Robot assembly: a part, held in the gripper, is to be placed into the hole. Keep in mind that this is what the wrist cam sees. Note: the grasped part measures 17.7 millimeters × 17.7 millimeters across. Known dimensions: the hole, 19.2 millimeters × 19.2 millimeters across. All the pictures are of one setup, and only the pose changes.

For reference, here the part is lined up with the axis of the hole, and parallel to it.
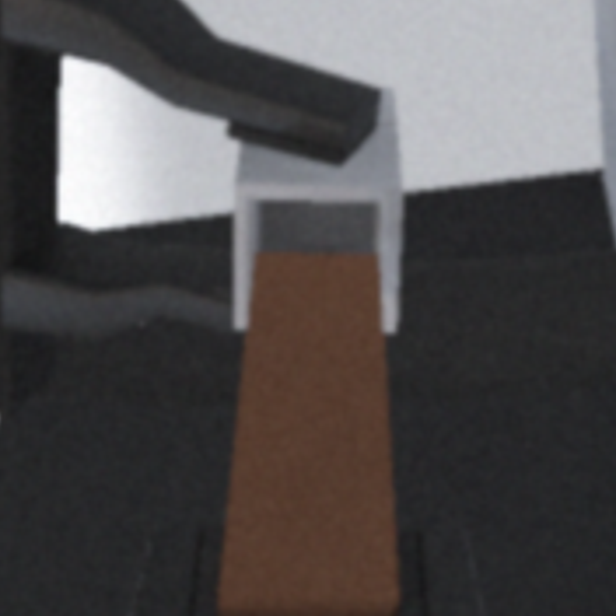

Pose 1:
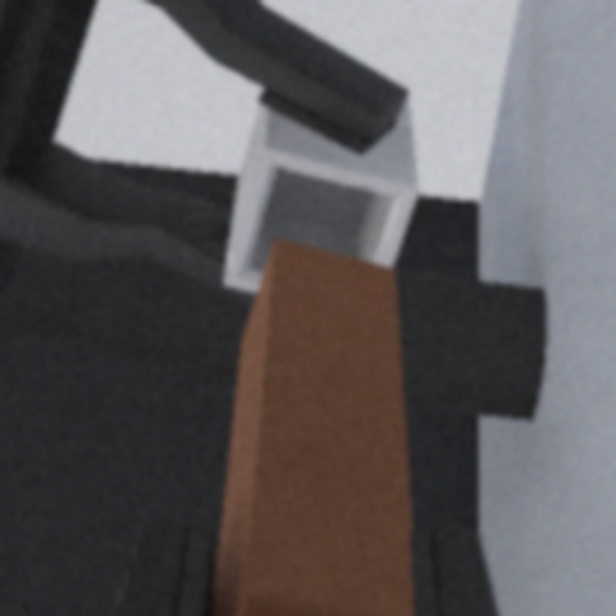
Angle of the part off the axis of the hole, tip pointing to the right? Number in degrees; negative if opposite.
0
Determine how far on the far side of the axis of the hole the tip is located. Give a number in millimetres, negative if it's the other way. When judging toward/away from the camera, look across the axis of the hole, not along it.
-2
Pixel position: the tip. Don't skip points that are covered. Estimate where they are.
(318, 302)
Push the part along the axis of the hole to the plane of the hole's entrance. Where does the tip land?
(320, 226)

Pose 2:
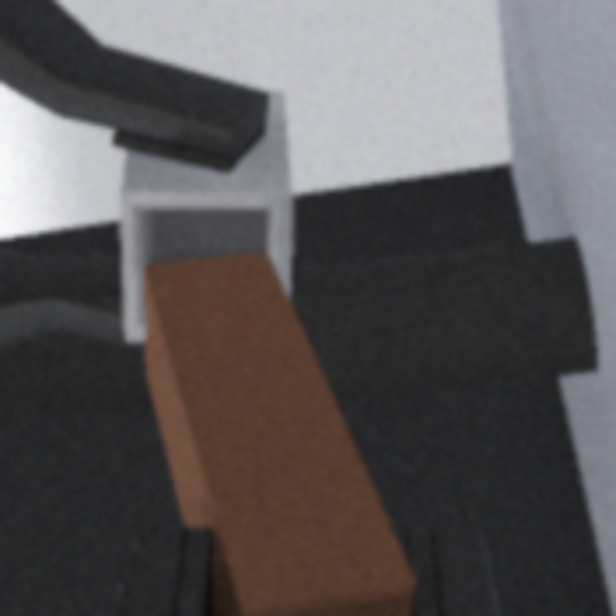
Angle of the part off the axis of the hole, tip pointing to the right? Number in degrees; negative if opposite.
-10
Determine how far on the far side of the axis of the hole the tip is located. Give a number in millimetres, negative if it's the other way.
0
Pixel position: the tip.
(206, 310)
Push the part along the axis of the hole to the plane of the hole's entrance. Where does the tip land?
(207, 267)

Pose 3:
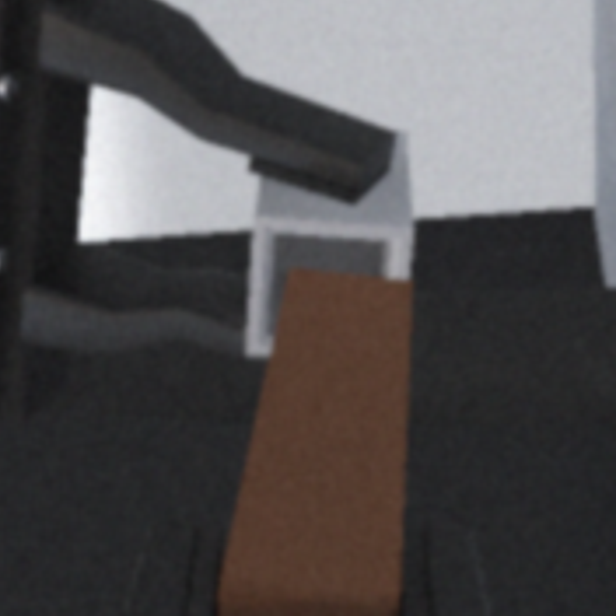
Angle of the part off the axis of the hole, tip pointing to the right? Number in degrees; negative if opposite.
3
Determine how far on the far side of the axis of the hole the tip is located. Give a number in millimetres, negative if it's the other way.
-7
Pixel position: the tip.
(345, 326)
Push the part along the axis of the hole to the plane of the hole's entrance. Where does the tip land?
(347, 256)

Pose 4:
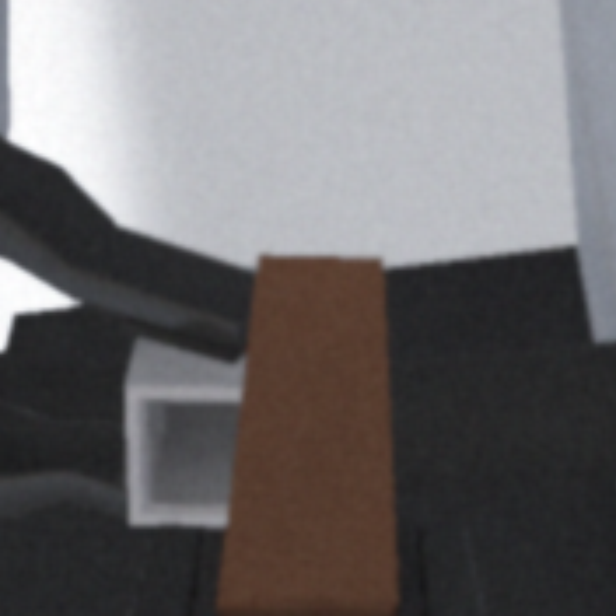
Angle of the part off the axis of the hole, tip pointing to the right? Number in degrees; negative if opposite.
0
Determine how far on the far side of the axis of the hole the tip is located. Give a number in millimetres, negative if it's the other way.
-29
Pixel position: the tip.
(319, 307)
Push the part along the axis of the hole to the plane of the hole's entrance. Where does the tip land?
(319, 299)

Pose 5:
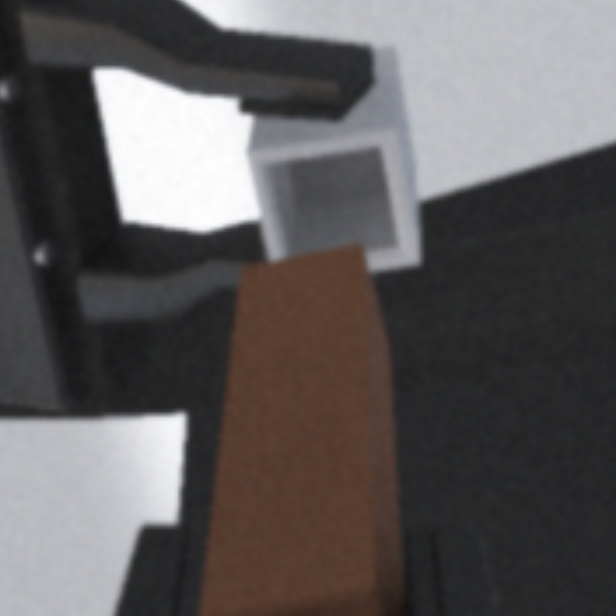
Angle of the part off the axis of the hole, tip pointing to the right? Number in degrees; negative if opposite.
-2
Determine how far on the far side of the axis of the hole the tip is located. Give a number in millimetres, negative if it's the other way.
-2
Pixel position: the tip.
(316, 305)
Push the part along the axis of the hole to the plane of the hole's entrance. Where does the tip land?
(325, 197)

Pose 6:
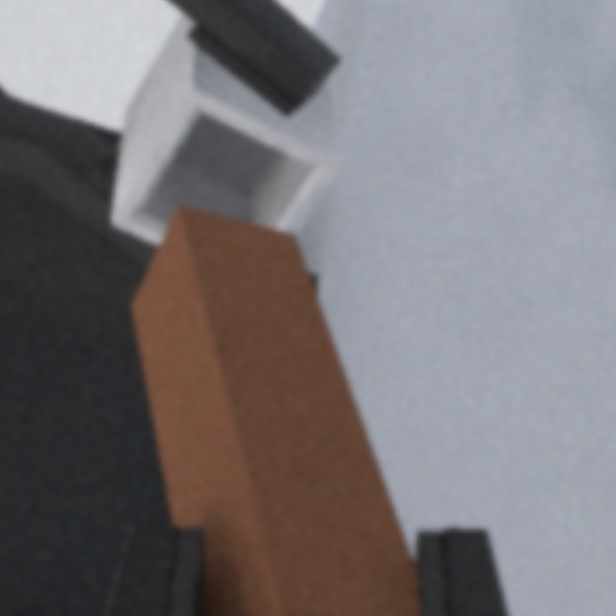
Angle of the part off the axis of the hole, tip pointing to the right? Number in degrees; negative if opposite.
-9
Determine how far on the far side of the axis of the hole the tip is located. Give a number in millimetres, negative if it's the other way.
4
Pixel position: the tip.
(212, 267)
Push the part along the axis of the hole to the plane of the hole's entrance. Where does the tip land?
(212, 216)

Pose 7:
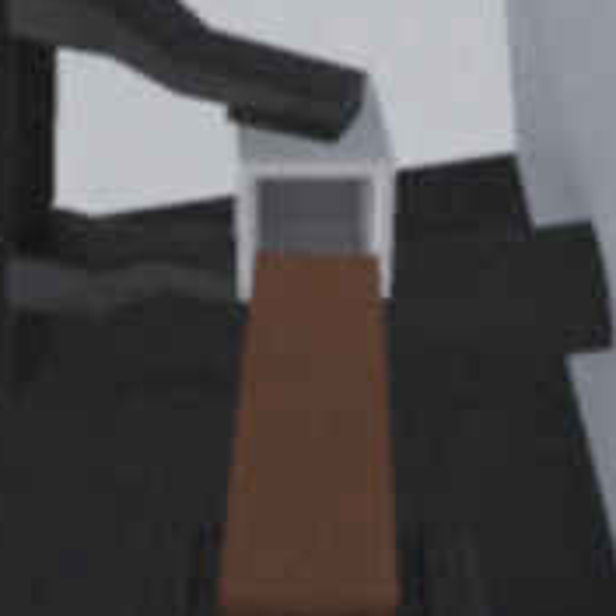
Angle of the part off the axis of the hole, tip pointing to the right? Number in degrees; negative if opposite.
4
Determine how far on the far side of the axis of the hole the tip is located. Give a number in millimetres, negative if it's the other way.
-5
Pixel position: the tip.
(316, 305)
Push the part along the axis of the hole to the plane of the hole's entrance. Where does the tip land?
(303, 207)
